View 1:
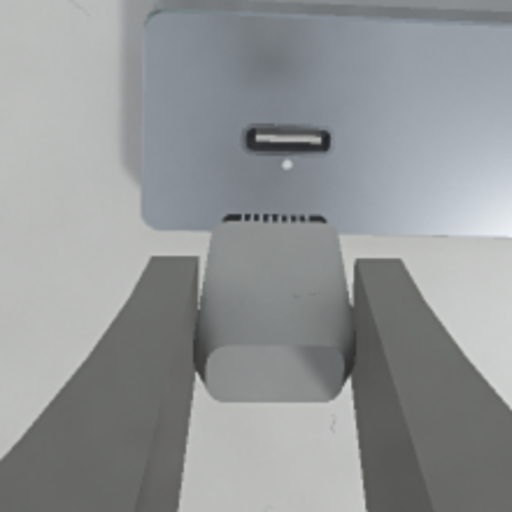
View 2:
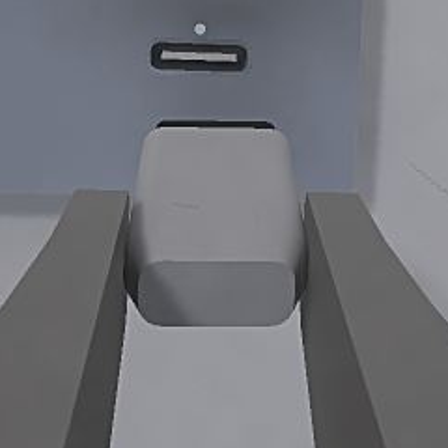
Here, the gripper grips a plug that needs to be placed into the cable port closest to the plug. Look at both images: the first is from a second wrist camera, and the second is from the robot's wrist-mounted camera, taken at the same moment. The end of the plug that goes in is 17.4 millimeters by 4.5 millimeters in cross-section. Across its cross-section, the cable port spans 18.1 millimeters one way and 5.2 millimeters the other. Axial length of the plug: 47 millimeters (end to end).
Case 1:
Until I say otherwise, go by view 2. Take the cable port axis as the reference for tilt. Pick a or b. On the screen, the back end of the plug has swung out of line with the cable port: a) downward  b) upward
a
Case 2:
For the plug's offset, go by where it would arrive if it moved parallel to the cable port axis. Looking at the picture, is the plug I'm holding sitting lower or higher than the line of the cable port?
lower
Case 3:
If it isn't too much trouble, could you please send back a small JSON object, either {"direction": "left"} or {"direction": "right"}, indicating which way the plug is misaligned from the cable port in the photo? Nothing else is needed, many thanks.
{"direction": "right"}
